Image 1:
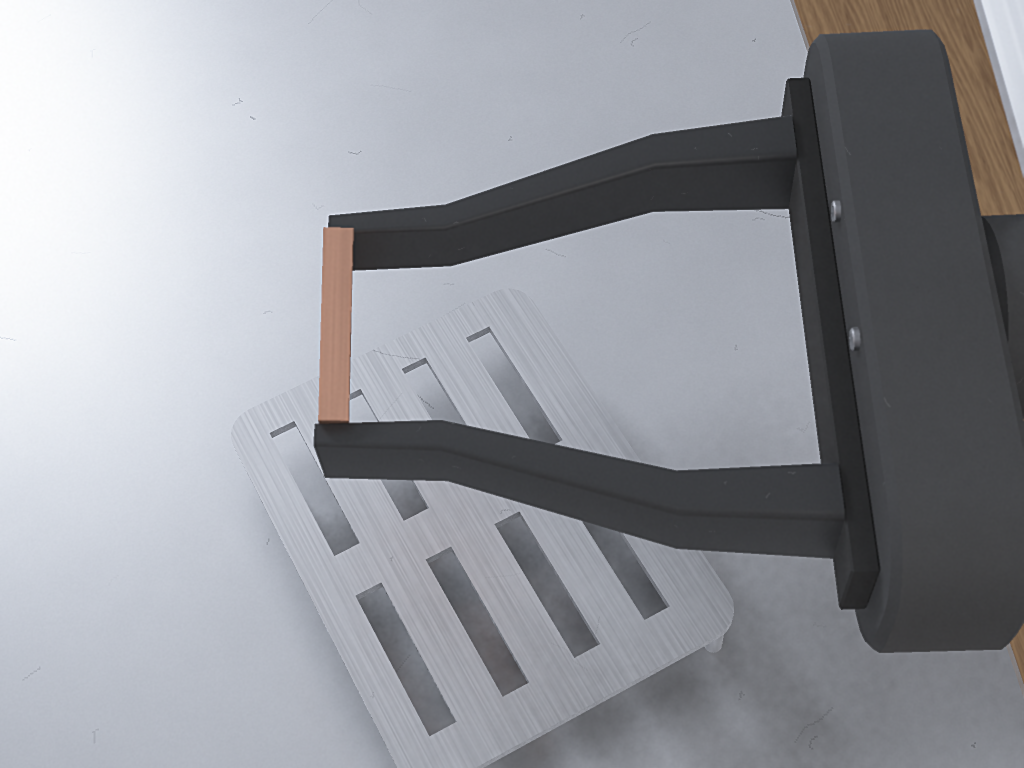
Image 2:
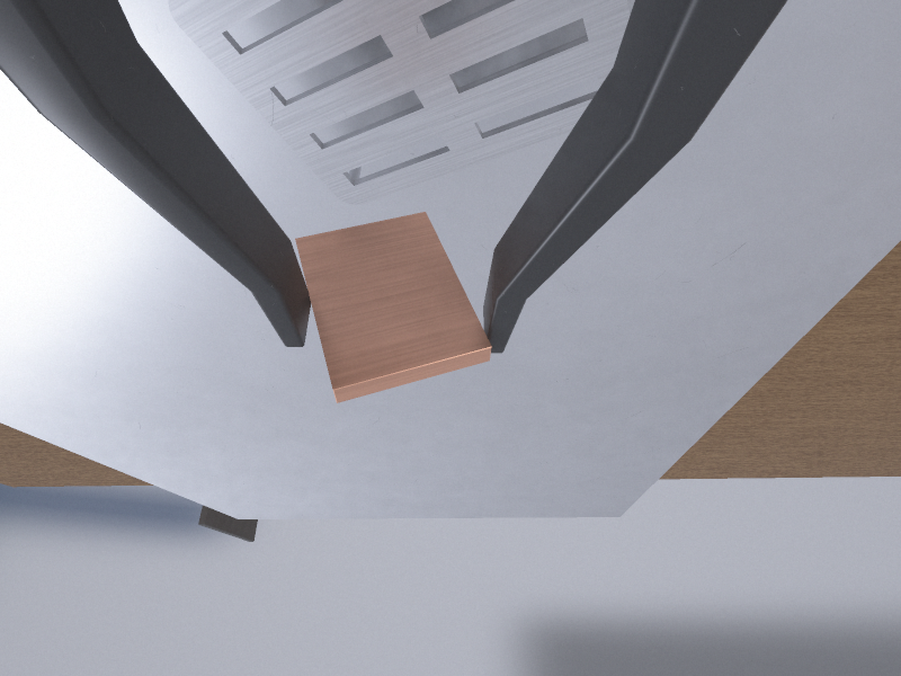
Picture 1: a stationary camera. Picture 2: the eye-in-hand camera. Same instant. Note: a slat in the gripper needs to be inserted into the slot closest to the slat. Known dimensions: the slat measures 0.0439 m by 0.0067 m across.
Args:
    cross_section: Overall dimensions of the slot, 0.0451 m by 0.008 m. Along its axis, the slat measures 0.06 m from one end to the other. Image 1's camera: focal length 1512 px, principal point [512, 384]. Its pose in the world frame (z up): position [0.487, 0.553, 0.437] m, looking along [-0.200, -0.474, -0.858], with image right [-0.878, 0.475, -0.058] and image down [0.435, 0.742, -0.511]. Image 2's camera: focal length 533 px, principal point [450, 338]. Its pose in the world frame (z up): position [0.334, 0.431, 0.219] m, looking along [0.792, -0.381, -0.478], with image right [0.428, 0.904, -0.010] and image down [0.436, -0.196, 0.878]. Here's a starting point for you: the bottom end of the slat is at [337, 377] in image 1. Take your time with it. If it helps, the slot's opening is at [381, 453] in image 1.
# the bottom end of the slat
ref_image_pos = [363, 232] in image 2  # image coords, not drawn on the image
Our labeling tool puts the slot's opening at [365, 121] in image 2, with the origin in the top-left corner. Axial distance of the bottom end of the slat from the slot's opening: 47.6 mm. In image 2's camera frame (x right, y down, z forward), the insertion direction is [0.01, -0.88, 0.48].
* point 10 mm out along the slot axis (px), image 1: [376, 436]
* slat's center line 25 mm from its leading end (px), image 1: [336, 356]
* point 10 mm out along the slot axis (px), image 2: [362, 140]
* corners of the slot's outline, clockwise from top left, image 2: [309, 134], [413, 89], [424, 107], [322, 149]
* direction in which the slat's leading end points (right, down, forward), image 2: [-0.33, -0.75, 0.57]
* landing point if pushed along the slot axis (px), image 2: [374, 133]
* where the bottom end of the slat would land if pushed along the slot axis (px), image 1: [363, 462]
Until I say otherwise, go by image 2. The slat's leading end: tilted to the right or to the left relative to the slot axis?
left
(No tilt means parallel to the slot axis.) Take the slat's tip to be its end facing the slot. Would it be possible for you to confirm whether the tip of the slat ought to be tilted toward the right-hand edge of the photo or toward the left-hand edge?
It ought to be tilted toward the right-hand edge.
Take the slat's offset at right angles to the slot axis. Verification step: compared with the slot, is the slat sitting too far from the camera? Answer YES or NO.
YES
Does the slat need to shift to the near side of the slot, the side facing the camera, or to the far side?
near
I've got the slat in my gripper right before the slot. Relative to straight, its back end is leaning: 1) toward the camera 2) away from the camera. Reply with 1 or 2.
1
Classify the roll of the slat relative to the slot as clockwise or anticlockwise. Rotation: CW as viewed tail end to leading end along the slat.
clockwise
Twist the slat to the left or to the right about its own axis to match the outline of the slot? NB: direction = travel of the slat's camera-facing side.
left
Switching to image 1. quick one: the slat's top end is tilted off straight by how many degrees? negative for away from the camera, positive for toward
+21.3°
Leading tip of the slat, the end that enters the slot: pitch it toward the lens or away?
Toward the lens
